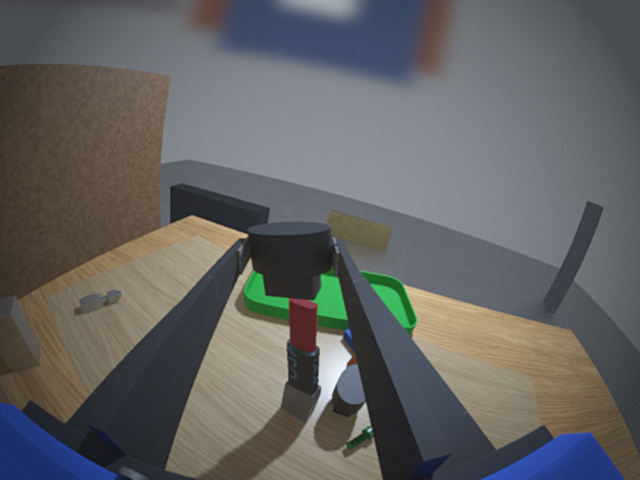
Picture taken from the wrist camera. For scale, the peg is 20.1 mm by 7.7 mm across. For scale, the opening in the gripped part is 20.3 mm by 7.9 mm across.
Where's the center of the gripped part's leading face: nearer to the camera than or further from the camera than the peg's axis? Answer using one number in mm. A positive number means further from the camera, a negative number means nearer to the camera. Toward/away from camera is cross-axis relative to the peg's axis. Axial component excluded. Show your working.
Leading end at (293, 291), peg at (302, 302)
Gap along the axis ≈ 11.5 mm
Pushed straight on, it lands at (293, 308)
Its miss has a component of 6.1 px nearer to the camera
Scale that way ≈ 0.88 px/mm
Offset = 6.1 / 0.88 = 6.9 mm
So: -6.9

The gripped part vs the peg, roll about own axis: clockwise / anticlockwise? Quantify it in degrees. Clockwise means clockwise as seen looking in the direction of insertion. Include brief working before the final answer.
Across its leading end, its midline runs from (270, 289) to (318, 293)
Matched to the peg, that would run from (274, 286) to (315, 297)
So it's rolled about 17° anticlockwise
So: Anticlockwise, 17 degrees

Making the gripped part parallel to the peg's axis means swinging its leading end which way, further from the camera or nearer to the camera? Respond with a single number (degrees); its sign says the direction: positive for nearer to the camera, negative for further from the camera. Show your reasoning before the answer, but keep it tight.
If it were straight, the gripped part would be seen about 60° from end-on
It's seen about 64° from end-on
Its rear end leans 64 - 60 = 4° further from the camera, so its leading end points nearer to the camera
So: -4

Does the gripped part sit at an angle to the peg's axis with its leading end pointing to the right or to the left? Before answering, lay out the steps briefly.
Leading end at (293, 291)
30 mm back along its center line: (289, 242)
If it were straight, that would be at (293, 243)
The difference has a component of 4.4 px to the left
At about 1.84 px/mm, that's 4.4 / 1.84 = 2.4 mm
Its rear end leans asin(2.4 / 30) = 5° that way, so its leading end points to the right
So: Right

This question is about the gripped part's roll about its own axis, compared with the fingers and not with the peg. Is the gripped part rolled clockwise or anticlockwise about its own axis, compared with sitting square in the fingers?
Clockwise

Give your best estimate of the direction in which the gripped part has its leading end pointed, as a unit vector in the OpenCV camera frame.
[0.04, 0.97, 0.25]
